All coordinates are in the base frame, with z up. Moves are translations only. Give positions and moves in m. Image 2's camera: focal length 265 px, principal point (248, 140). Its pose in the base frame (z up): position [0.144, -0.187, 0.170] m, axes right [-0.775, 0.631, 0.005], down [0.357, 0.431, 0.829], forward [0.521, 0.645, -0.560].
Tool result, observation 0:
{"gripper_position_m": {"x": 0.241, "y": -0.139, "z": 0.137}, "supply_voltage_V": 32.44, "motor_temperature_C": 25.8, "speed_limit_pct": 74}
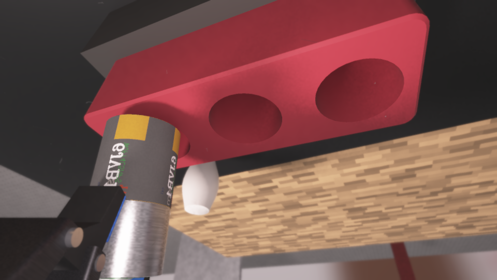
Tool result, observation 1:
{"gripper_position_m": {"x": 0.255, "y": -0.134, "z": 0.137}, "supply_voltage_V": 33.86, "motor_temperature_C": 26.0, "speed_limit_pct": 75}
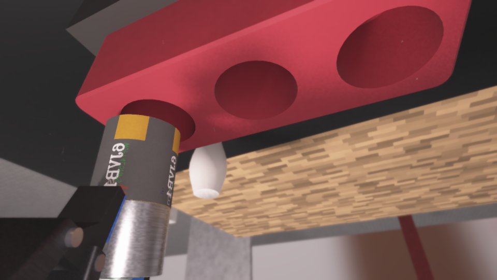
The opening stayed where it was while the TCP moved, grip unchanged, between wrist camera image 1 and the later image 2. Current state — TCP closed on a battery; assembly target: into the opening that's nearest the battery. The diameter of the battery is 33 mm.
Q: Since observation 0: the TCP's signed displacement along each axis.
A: {"x": 0.014, "y": 0.005, "z": 0.000}
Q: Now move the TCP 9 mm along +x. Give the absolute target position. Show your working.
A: Now at {"x": 0.255, "y": -0.134, "z": 0.137}
Move by {"x": 0.009, "y": 0.000, "z": 0.000}
x: 0.255 + 0.009 = 0.264
y: -0.134 + 0.000 = -0.134
z: 0.137 + 0.000 = 0.137
Final answer: {"x": 0.264, "y": -0.134, "z": 0.137}
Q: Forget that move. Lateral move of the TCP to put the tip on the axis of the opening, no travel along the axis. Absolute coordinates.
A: {"x": 0.251, "y": -0.130, "z": 0.137}
